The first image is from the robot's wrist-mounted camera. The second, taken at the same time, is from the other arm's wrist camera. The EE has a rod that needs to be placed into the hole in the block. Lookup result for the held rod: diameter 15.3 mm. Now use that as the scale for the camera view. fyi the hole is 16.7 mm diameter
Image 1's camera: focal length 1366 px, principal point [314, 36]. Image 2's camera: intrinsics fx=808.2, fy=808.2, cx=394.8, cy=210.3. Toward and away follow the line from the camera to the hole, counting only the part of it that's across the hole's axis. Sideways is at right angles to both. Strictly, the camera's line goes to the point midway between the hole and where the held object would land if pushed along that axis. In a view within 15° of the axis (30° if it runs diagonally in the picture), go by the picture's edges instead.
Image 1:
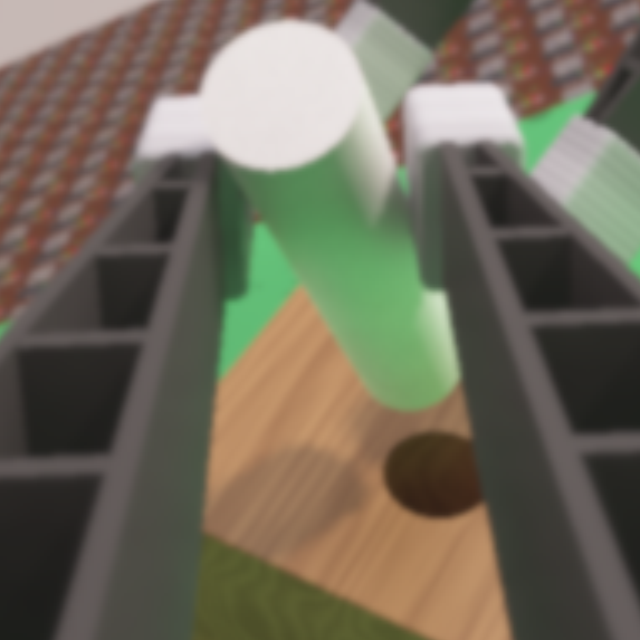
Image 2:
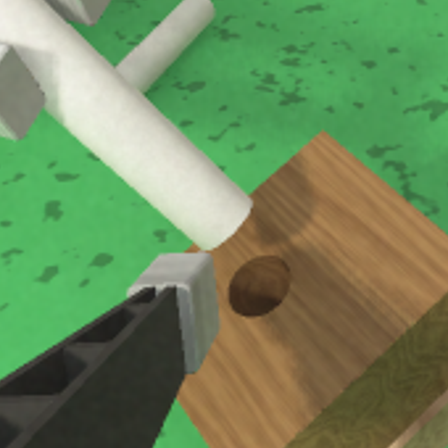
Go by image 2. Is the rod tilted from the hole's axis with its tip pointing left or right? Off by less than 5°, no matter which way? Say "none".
none

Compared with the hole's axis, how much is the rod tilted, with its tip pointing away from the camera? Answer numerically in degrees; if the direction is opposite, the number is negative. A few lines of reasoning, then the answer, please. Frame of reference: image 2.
If it were straight, the rod would be seen about 44° from end-on
It's seen about 72° from end-on
Its tail end leans 72 - 44 = 28° away from the camera, so its tip points towards the camera
Final answer: -28

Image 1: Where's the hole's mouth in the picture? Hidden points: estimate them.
[437, 473]

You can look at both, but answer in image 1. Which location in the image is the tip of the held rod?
[409, 357]

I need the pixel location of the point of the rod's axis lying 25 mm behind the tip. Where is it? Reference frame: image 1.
[380, 298]

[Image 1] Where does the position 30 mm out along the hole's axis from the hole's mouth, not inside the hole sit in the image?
[439, 327]

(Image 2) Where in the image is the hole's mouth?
[259, 285]

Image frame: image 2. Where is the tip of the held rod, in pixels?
[226, 224]

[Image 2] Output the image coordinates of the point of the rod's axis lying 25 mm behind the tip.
[140, 144]

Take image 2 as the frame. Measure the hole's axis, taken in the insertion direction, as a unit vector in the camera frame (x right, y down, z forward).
[0.31, 0.52, 0.79]

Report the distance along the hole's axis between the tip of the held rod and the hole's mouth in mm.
22.7 mm

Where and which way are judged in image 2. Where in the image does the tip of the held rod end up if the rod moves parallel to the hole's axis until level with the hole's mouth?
[271, 272]

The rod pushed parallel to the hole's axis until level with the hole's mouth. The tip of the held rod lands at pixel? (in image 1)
[410, 465]
